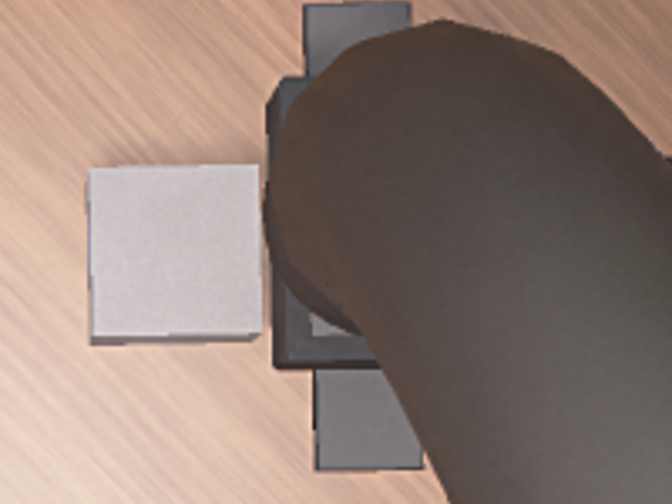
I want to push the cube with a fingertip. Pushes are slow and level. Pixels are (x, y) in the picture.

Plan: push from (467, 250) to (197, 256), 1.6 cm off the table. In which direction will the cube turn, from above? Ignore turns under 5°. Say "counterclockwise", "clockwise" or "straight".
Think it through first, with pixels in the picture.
In the picture, it goes mostly left.
The center of mass is at (172, 256).
The push's line passes through the center of mass.
Pushing left, through the center of mass, slides it with almost no turn.
Answer: straight
